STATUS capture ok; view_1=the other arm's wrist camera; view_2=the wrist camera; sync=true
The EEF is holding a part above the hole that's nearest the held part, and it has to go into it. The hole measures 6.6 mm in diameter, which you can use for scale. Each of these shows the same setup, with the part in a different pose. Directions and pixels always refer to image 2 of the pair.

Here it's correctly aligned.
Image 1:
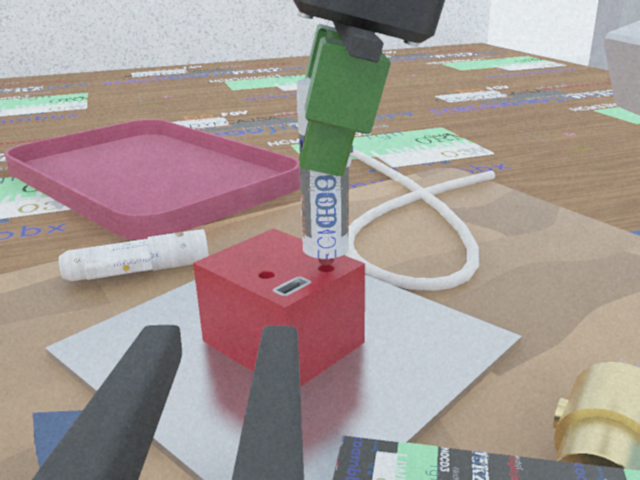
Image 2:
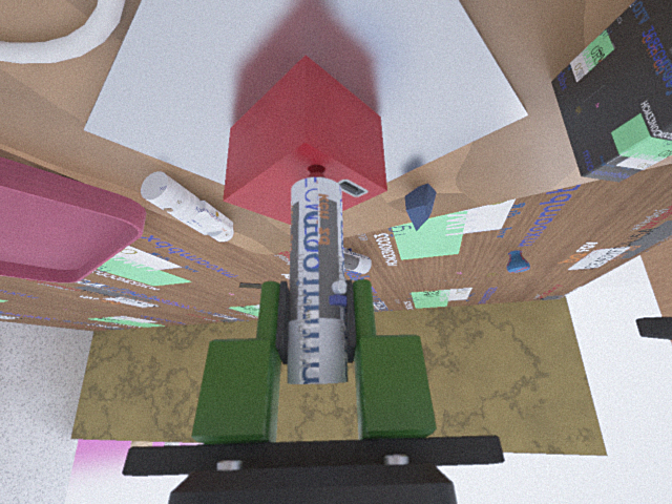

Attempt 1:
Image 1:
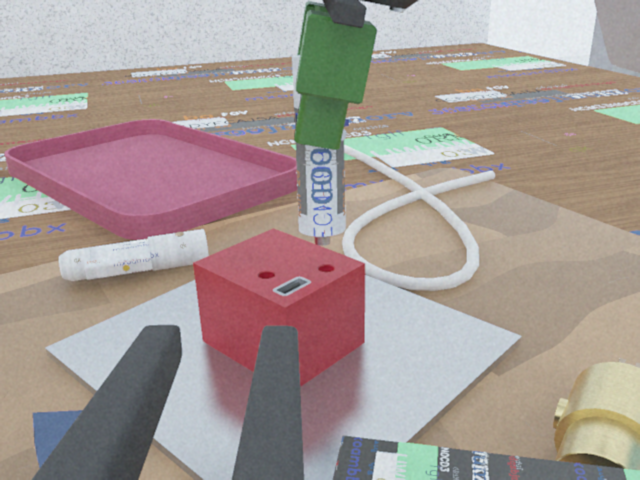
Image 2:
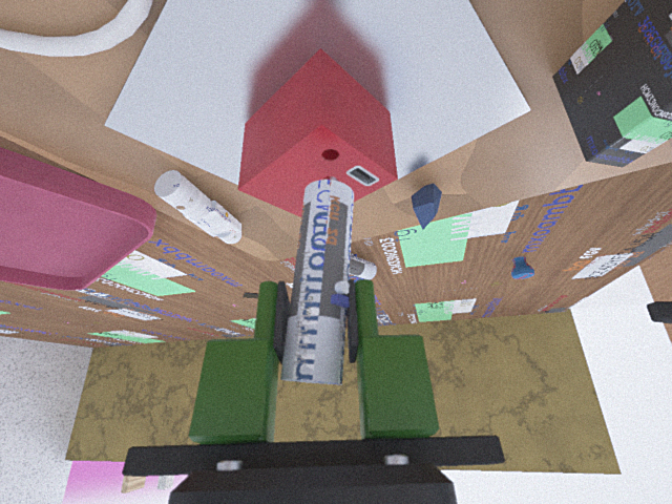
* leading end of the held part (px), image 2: [330, 181]
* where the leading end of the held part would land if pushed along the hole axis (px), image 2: [330, 157]
